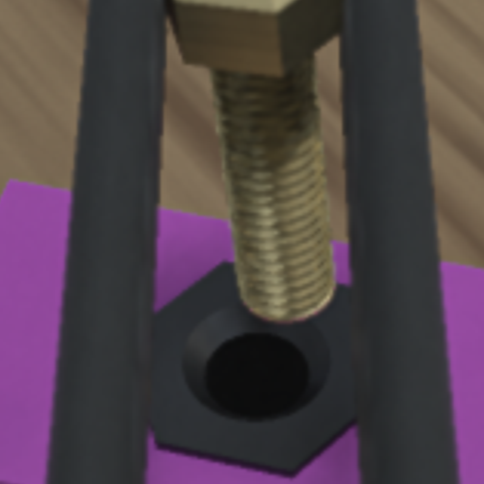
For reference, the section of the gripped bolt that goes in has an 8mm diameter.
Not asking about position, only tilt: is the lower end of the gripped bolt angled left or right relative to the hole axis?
Right
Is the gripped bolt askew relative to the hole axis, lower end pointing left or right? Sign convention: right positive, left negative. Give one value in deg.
3
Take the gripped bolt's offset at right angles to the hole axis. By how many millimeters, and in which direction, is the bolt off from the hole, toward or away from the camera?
1.3 mm toward the camera
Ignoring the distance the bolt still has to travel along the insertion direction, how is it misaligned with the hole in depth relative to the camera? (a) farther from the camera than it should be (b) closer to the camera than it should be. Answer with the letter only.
b
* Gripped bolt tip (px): (287, 286)
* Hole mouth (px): (256, 360)
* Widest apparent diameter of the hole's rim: 106 px
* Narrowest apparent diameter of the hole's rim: 84 px
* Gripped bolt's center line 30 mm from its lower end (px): (256, 8)
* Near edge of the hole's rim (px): (257, 403)
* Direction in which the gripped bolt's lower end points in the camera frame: [0.08, 0.79, 0.61]
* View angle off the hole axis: 38°
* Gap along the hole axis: 10.9 mm
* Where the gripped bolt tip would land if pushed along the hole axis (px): (289, 372)
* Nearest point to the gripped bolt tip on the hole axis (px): (252, 275)
